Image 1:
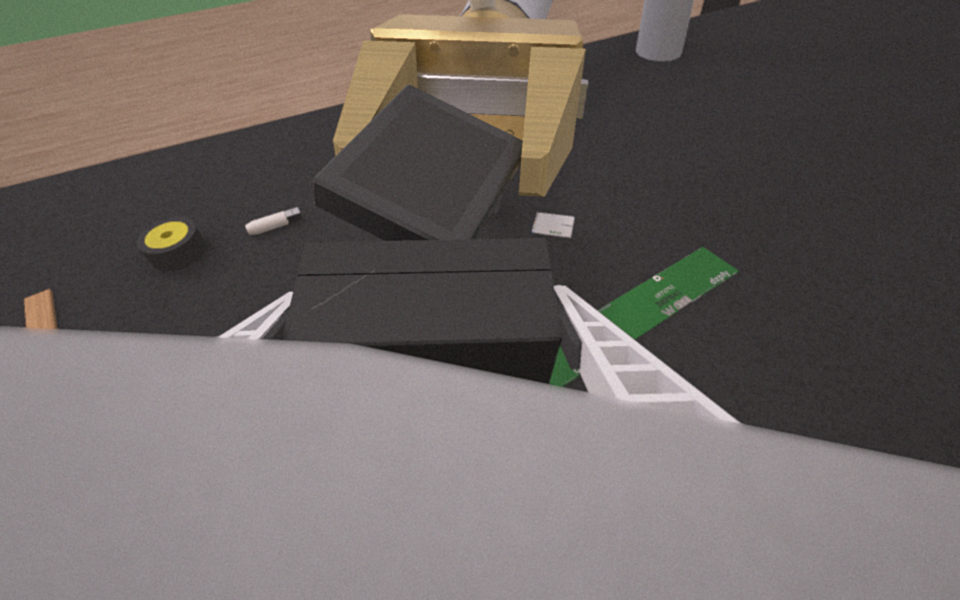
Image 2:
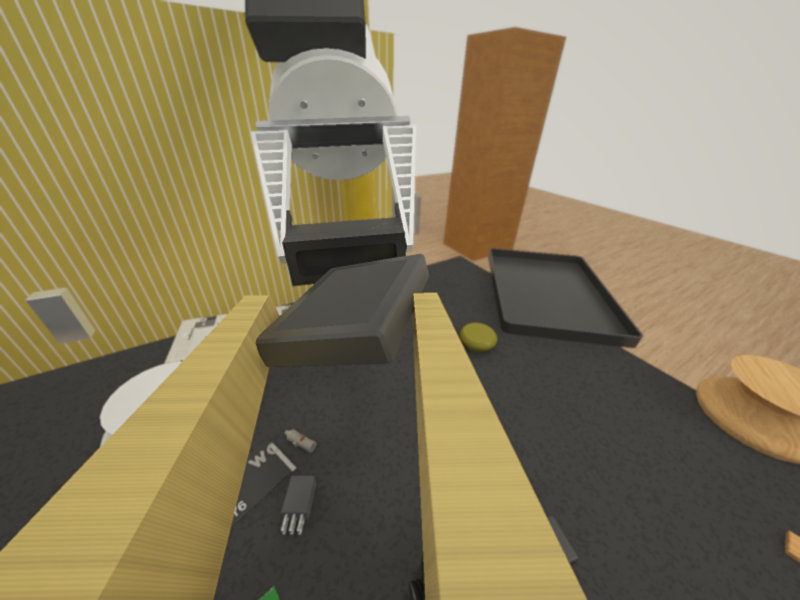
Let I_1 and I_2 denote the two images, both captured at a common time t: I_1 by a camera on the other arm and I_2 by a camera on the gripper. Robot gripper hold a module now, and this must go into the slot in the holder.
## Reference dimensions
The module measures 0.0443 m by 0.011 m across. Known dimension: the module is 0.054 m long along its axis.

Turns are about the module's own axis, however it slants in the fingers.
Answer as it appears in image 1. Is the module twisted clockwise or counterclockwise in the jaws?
Clockwise

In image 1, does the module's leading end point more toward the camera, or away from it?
Toward

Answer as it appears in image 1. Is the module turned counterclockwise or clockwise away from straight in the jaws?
Clockwise

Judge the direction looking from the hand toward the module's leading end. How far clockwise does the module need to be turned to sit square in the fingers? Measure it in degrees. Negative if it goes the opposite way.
16
